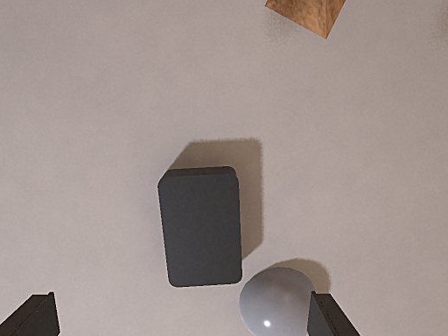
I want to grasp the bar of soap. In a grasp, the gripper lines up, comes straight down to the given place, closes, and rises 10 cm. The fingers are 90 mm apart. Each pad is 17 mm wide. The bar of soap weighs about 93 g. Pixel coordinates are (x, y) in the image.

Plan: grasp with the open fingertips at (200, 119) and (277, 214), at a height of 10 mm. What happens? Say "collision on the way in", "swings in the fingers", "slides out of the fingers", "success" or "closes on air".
slides out of the fingers
